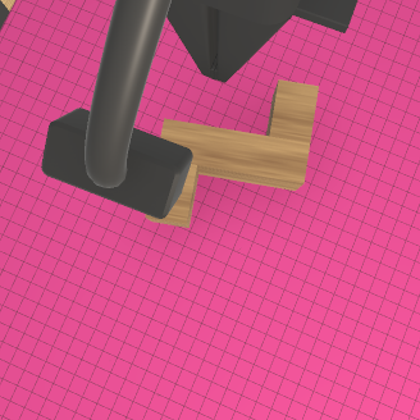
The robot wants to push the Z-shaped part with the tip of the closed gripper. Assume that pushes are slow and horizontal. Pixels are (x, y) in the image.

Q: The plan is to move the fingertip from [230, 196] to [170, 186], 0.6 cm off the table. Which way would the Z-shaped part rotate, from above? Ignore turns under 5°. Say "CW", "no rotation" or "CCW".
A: CW
